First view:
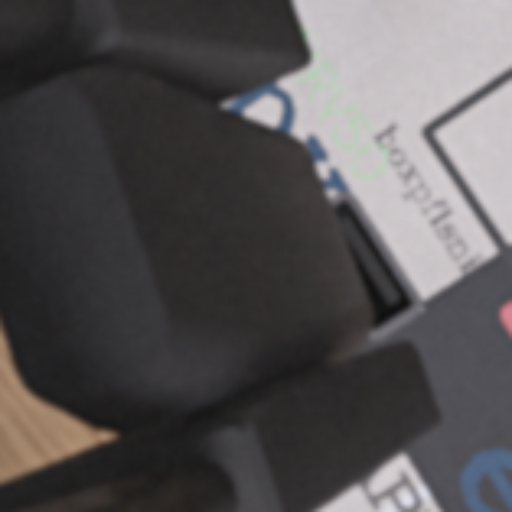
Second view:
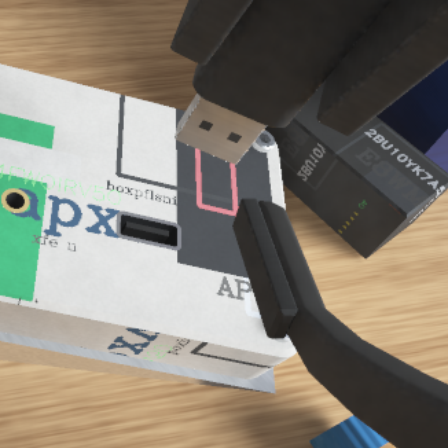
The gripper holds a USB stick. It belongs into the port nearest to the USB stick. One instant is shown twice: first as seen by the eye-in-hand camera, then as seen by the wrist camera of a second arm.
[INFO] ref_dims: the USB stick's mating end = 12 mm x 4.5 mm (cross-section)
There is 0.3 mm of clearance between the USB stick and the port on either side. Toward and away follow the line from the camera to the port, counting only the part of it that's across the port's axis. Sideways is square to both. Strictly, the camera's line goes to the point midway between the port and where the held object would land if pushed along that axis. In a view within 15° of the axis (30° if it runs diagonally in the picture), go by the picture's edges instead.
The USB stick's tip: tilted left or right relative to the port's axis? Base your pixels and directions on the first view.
left
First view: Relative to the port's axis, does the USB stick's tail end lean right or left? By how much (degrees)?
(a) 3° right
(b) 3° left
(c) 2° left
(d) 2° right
a
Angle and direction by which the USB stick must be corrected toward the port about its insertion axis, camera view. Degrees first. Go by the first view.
12° counterclockwise
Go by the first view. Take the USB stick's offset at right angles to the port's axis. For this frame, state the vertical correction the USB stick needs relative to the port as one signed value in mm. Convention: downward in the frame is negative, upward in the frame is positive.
-1.2 mm
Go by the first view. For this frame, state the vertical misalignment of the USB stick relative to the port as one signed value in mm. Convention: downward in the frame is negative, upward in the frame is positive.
+1.2 mm
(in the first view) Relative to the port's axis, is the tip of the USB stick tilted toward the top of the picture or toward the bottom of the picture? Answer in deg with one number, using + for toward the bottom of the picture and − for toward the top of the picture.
1
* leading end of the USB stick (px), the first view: (321, 254)
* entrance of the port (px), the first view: (359, 264)
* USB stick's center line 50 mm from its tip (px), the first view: (75, 244)
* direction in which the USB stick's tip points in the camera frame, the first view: [0.26, 0.10, 0.96]
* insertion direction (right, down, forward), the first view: [0.31, 0.08, 0.95]
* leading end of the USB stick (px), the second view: (206, 144)
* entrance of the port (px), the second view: (149, 230)
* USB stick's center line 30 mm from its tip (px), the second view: (304, 6)
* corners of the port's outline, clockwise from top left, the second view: (120, 214), (177, 226), (177, 247), (119, 234)
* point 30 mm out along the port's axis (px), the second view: (214, 142)
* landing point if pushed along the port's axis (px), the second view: (152, 218)
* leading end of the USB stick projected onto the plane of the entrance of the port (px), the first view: (391, 252)
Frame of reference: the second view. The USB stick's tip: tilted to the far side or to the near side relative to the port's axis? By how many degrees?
near side, 3°
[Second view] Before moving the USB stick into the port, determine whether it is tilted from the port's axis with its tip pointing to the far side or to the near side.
near side
